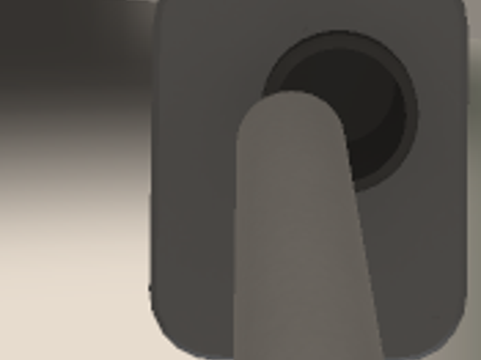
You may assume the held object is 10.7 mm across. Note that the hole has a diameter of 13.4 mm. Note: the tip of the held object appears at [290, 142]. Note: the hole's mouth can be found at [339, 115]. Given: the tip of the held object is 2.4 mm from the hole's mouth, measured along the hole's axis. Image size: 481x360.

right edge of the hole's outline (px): [406, 115]
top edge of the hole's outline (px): [339, 48]
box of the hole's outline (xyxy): [274, 48, 405, 181]
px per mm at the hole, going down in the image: 10.1
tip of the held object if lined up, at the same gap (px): [340, 121]
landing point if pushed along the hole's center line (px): [291, 136]
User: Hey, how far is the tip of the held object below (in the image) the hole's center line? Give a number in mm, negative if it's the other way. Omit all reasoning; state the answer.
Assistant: 2.1
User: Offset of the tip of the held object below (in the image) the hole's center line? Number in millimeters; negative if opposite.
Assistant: 2.1
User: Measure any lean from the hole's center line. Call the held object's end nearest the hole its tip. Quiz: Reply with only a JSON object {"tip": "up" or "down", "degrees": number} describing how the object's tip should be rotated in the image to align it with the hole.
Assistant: {"tip": "down", "degrees": 11}
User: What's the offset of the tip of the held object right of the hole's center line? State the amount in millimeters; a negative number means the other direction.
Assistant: -4.9
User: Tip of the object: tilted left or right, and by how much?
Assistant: Left by 2°
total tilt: 11°
